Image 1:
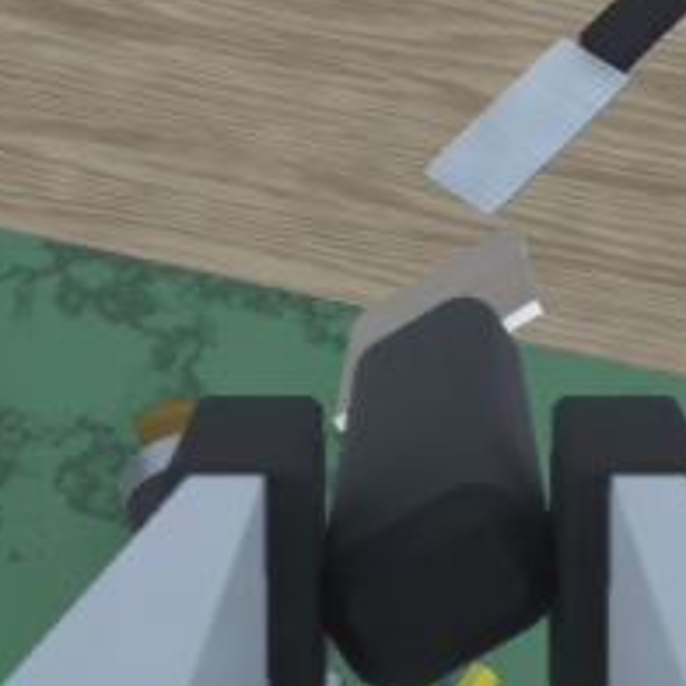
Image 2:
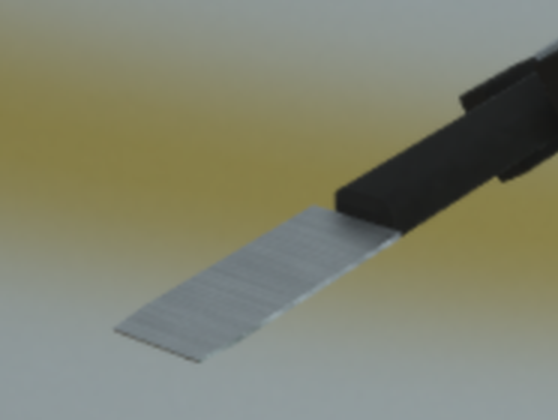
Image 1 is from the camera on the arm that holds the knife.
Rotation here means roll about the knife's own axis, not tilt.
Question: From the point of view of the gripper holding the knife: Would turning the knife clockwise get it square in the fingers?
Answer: yes
